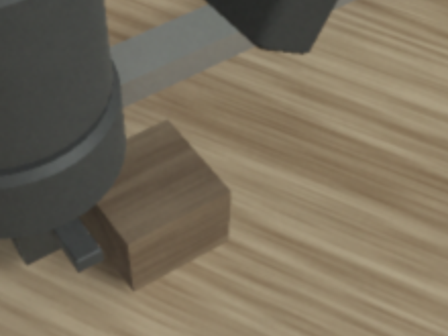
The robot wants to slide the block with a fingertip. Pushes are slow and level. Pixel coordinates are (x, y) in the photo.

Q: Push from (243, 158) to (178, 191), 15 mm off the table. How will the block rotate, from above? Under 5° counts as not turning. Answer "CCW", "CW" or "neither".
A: neither
